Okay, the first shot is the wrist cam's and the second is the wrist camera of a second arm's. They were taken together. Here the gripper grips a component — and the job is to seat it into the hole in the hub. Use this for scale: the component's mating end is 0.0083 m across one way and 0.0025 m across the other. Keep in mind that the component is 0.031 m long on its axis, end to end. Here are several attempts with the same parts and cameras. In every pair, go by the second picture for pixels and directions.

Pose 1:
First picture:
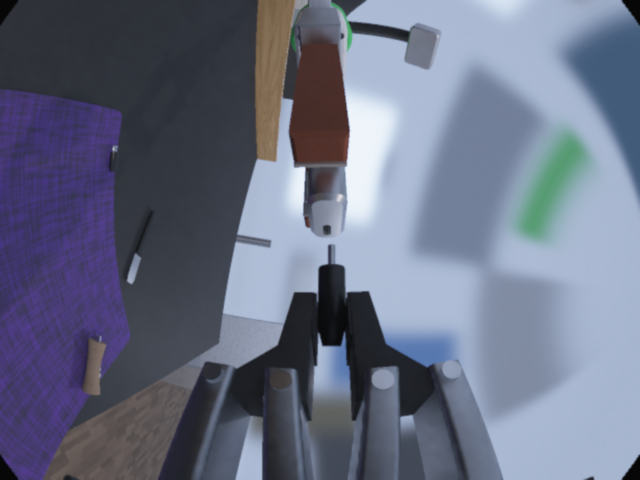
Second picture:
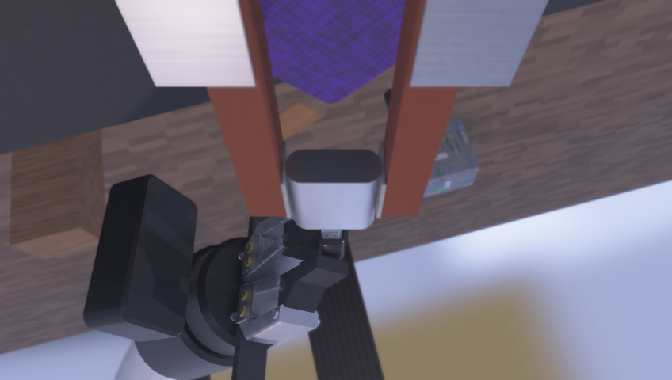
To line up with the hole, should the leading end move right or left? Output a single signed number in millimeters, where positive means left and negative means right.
-8.3

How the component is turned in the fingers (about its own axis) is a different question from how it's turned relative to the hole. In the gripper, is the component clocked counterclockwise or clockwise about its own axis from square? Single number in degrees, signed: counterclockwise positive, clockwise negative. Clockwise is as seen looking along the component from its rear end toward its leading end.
0.0

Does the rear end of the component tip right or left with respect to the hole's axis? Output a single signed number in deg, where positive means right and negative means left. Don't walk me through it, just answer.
0.0

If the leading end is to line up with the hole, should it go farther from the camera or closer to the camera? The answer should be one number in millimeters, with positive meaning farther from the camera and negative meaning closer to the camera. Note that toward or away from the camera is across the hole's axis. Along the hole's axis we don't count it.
+1.7
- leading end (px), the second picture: [331, 229]
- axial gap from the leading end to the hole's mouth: 10.5 mm

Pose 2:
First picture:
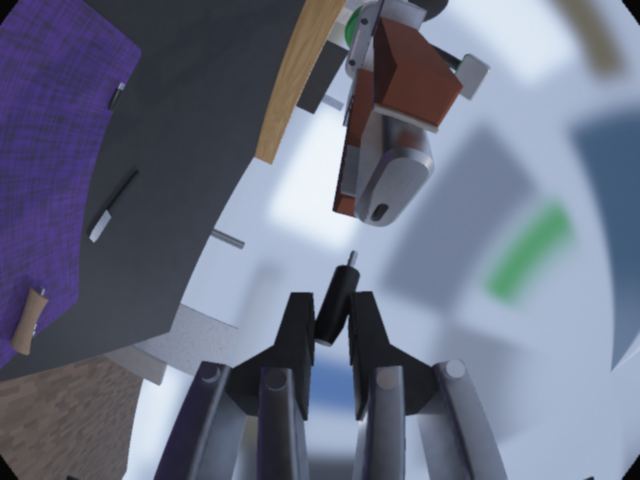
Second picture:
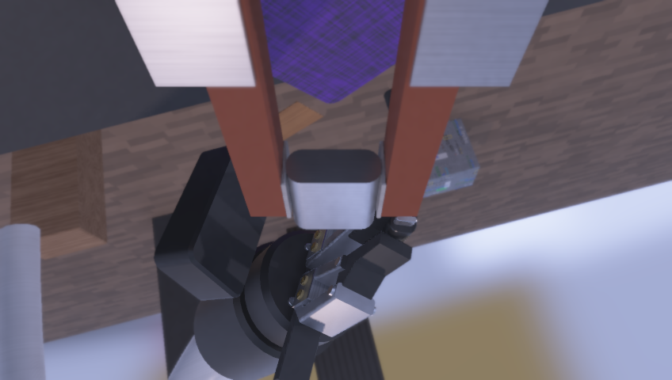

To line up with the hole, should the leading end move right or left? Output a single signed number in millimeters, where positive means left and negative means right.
+21.3

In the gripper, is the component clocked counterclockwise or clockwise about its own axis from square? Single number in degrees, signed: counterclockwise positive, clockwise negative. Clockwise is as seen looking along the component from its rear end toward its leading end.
-8.5

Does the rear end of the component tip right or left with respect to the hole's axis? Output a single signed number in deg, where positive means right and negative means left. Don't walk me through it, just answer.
-6.0

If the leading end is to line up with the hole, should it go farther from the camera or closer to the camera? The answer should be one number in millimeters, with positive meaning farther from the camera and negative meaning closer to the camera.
-4.8
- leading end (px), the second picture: [406, 218]
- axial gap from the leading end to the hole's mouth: 3.9 mm

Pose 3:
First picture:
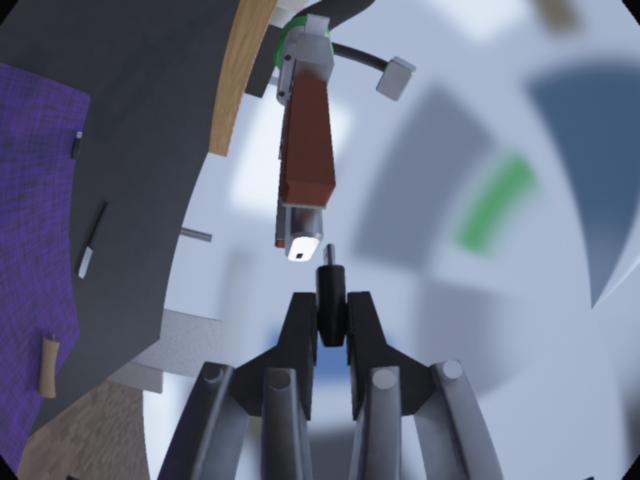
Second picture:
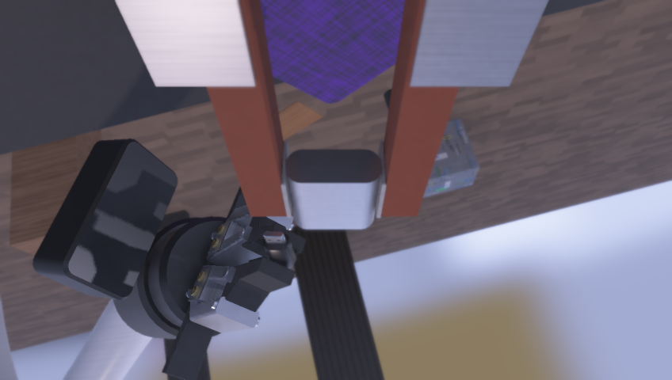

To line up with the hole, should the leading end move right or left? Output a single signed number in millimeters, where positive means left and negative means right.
-31.8

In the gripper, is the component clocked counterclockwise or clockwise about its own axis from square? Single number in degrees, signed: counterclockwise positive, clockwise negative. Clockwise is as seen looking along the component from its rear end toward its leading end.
-13.3

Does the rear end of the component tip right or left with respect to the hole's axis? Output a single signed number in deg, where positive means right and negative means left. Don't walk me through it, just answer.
+3.8

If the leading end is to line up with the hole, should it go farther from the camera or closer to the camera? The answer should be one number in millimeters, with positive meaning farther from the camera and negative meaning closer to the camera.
+1.2
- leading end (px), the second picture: [273, 233]
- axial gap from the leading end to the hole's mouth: 7.4 mm

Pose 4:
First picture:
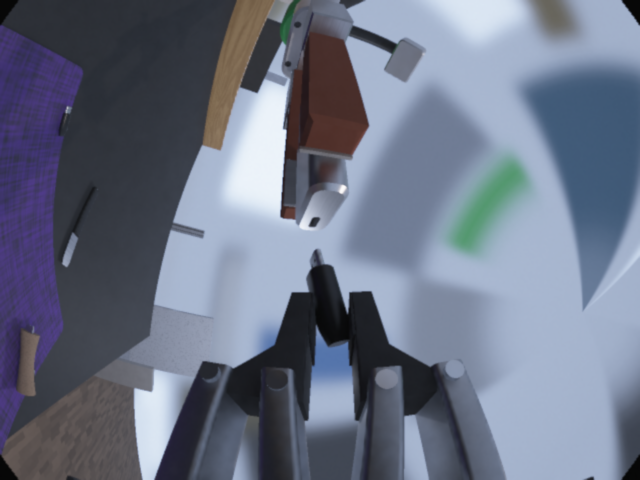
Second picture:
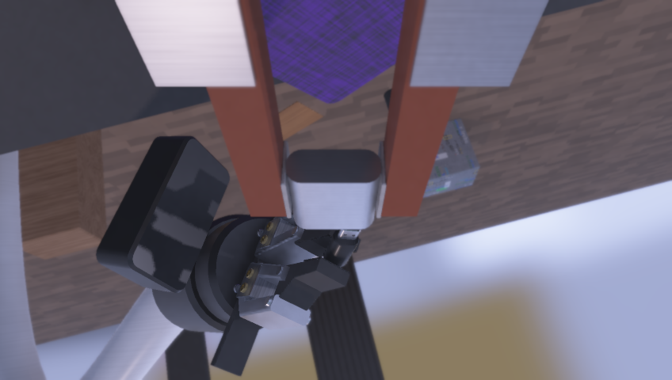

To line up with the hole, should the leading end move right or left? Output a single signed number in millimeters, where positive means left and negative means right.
0.0

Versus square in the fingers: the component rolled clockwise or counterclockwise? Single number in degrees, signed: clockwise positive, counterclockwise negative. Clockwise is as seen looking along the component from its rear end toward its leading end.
+19.7

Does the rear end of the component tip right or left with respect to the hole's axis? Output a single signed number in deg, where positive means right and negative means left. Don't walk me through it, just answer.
-14.5

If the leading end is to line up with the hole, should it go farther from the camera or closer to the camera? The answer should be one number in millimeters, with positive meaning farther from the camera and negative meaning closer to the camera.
0.0
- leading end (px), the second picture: [351, 228]
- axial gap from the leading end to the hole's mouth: 12.5 mm

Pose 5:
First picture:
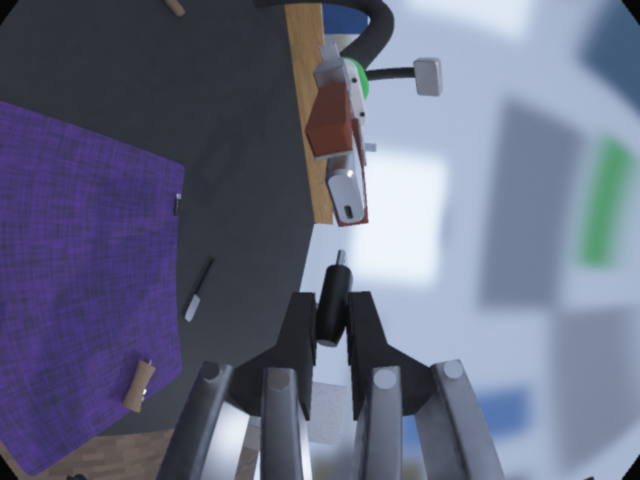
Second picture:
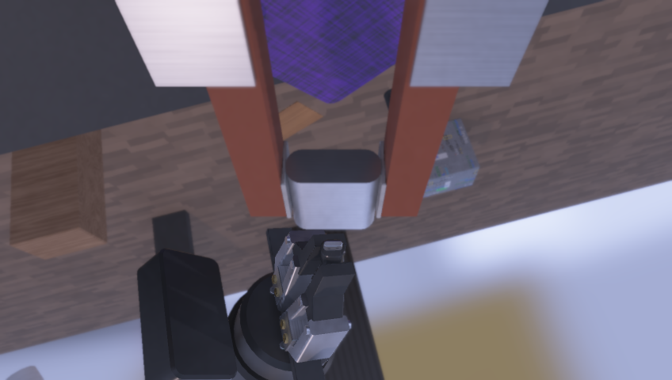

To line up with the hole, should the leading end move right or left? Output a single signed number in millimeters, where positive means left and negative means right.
-7.6

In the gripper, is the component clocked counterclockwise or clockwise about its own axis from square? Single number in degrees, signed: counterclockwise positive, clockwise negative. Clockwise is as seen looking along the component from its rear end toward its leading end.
+11.9

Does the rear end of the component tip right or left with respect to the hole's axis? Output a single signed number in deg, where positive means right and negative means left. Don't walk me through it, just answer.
-1.6
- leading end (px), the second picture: [333, 243]
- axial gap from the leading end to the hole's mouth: 29.1 mm
